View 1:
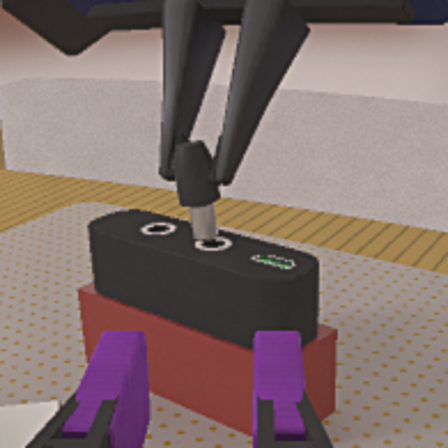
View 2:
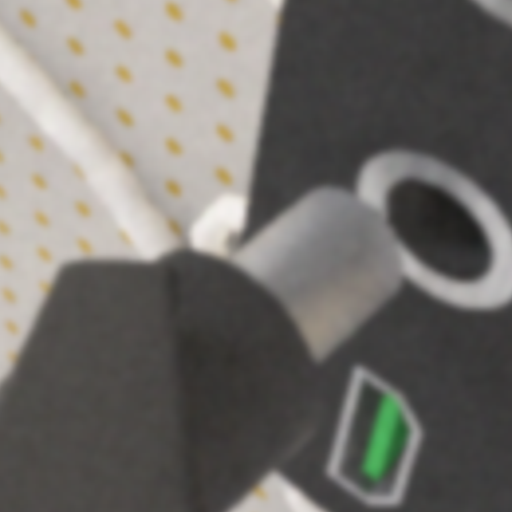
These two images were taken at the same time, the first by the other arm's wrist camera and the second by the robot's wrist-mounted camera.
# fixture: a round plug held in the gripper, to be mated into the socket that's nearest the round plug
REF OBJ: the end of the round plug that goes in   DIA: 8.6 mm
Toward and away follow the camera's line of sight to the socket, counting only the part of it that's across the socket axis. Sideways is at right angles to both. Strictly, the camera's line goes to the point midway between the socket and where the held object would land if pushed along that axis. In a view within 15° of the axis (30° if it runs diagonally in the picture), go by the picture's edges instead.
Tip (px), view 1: (206, 238)
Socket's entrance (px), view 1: (213, 243)
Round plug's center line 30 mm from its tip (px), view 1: (192, 156)
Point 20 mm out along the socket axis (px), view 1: (210, 190)
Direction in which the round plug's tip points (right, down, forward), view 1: [0.15, 0.90, 0.42]
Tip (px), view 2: (361, 235)
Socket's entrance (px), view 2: (438, 230)
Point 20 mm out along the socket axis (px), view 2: (255, 433)
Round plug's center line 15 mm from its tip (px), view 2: (218, 359)
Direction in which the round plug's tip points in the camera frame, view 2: [0.58, -0.42, 0.69]
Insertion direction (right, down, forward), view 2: [0.58, -0.54, 0.62]
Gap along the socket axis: 3 mm
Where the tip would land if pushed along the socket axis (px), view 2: (388, 205)
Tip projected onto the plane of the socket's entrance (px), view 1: (207, 247)
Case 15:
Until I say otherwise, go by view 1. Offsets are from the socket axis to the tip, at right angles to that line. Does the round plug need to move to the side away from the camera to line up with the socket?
Yes
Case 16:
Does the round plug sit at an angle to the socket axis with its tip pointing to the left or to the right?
Right
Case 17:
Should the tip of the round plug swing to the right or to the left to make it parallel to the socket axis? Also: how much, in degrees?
Left, 7°
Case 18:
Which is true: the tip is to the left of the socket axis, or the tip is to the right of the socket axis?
Left
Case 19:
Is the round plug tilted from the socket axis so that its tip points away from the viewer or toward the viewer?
Toward
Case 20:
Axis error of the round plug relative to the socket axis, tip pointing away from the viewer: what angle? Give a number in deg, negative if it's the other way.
-3
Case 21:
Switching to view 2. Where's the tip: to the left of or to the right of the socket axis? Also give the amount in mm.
Left, 4 mm
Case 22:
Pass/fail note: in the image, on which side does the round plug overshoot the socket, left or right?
Left
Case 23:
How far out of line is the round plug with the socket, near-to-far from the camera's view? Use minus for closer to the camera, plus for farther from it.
+2 mm
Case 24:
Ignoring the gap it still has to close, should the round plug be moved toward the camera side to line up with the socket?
Yes
